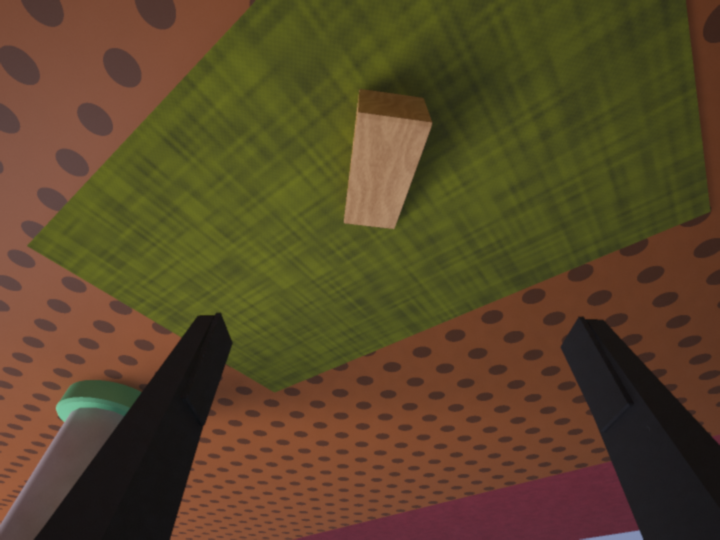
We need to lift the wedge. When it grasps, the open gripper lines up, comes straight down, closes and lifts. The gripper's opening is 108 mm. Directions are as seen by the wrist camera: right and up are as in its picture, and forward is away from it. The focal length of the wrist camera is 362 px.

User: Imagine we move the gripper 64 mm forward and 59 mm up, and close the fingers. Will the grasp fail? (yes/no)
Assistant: yes
